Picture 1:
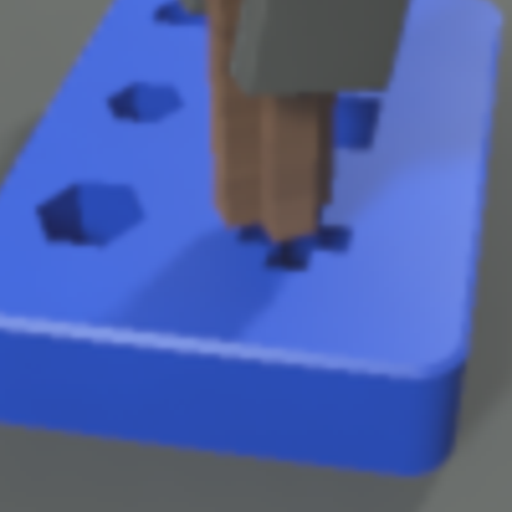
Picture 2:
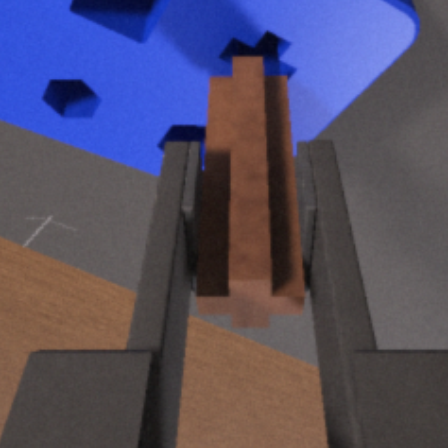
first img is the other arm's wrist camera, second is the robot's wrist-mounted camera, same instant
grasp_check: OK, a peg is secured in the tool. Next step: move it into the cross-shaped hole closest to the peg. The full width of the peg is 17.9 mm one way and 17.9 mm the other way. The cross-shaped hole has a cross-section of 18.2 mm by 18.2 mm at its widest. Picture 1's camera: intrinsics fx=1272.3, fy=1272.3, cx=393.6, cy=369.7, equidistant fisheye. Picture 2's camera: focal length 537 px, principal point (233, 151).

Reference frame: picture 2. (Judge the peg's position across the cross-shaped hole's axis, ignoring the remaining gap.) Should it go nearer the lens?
Yes
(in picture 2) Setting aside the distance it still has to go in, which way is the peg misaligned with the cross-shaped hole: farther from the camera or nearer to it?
Farther
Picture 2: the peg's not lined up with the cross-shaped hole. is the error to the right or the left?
to the left
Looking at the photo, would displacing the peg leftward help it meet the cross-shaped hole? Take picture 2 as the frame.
No
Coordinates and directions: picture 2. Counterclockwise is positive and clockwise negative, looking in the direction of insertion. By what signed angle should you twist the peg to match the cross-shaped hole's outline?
-32°
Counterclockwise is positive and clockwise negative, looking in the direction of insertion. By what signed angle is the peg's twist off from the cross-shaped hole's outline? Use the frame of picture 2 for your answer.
+32°
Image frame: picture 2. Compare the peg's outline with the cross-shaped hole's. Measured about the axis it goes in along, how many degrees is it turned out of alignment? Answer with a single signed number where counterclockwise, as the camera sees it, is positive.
+32 degrees
